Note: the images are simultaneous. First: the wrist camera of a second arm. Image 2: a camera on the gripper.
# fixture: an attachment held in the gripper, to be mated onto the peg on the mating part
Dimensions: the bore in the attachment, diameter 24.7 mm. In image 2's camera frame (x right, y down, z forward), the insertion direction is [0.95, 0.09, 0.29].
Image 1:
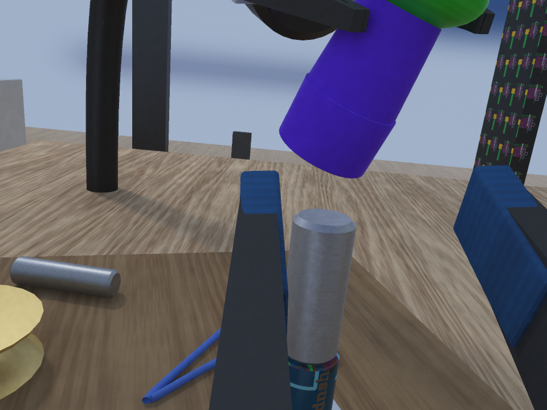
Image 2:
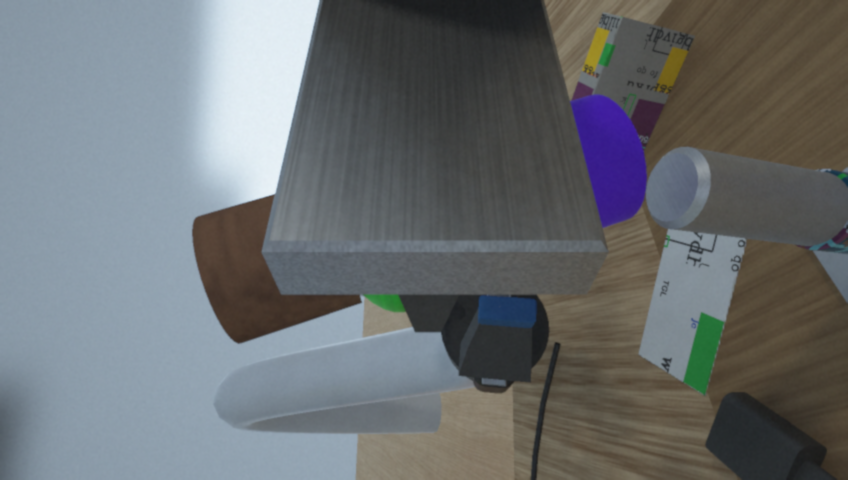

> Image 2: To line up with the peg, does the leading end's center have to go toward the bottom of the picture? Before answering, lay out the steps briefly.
Leading end at (605, 159), peg at (670, 187)
Gap along the axis ≈ 23.1 mm
Pushed straight on, it lands at (677, 170)
Its miss has a component of 17.5 px toward the top of the picture
Scale that way ≈ 3.74 px/mm
Offset = 17.5 / 3.74 = 4.7 mm
=> Yes
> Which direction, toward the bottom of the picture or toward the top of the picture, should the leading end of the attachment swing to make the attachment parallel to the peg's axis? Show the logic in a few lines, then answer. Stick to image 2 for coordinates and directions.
Leading end at (605, 159)
50 mm back along its center line: (423, 216)
If it were straight, that would be at (421, 128)
The difference has a component of 86.9 px toward the bottom of the picture
At about 4.25 px/mm, that's 86.9 / 4.25 = 20.4 mm
Its tail end leans asin(20.4 / 50) = 24° that way, so its leading end points toward the top of the picture
=> Down
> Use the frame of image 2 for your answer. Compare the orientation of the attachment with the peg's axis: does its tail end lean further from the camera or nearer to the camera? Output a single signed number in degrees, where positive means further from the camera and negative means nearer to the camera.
2
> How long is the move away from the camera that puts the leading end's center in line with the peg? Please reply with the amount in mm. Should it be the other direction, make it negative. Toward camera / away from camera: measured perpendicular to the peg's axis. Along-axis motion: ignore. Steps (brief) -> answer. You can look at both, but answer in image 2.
Image 2: leading end at (605, 159), peg at (670, 187)
Image 1: leading end at (321, 150), peg at (324, 216)
Let g be the gap along the axis, d the offset away from image 2's camera, and s the offset downward in image 2
s ≈ -4.7 mm
In image 2 it looks 16.4 mm out along the axis: 0.75 g + 0.66 d + 0.01 s = 16.4
In image 1 it looks 22.8 mm out along the axis: 0.95 g - 0.28 d - 0.1 s = 22.8
Solving: g = 23.1 mm, d = -1.3 mm
=> 1.3
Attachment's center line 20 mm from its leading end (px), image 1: (350, 99)
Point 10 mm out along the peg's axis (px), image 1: (328, 189)
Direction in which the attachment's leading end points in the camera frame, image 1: [-0.42, 0.78, 0.47]
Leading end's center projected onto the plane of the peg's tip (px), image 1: (314, 213)
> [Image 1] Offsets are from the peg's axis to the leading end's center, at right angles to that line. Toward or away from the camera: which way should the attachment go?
Toward the camera
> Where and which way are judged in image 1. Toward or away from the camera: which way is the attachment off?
Away from the camera
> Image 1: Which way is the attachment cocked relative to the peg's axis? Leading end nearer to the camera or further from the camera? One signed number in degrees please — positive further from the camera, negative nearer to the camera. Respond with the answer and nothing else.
11
